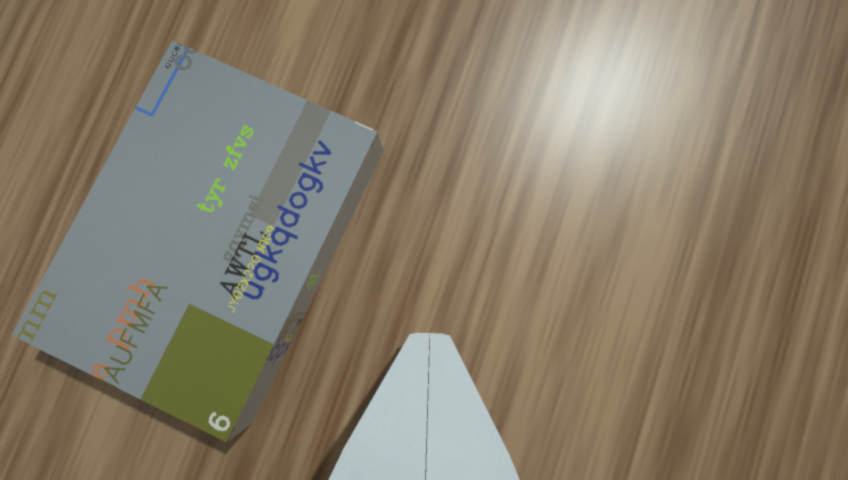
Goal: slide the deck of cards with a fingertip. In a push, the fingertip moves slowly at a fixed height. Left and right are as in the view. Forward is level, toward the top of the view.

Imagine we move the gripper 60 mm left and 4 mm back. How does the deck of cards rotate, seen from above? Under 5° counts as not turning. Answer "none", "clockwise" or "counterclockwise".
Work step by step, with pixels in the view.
The push goes from (429, 337) to (197, 352).
In the view, it goes mostly left.
The center of mass is at (213, 235).
The push's line passes below the center of mass.
Pushing left, below the center of mass, turns it clockwise.
Answer: clockwise
